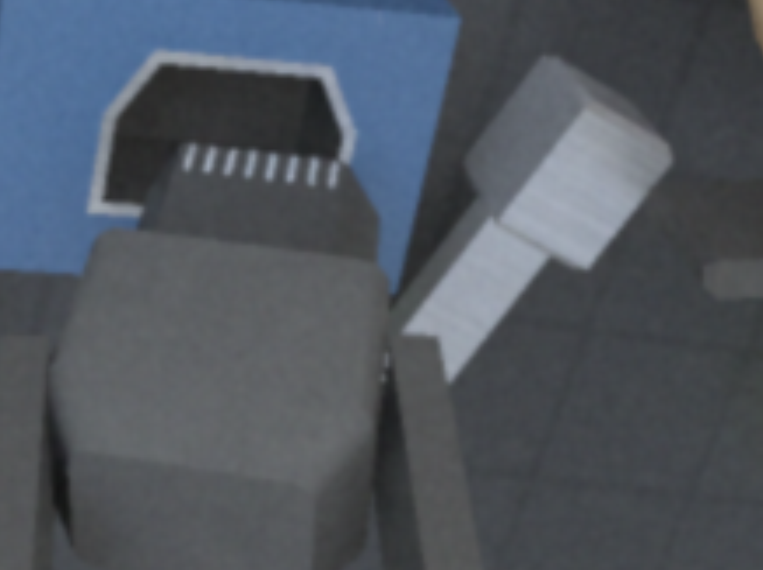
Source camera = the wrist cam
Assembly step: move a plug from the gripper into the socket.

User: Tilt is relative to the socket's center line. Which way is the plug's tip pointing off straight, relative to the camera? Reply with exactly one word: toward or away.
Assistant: toward
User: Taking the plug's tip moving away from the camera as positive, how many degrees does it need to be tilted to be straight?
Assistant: 2°
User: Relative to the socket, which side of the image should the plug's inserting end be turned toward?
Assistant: Left
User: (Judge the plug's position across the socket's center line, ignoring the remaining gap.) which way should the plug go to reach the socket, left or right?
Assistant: left
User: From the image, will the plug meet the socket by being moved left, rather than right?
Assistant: Yes
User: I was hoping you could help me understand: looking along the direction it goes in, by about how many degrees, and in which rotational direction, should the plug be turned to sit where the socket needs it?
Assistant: 9° clockwise
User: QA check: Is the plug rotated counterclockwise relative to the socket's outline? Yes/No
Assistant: Yes
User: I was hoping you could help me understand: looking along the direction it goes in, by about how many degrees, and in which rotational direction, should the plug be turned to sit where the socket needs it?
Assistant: 9° clockwise
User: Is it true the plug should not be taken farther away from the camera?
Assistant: Yes
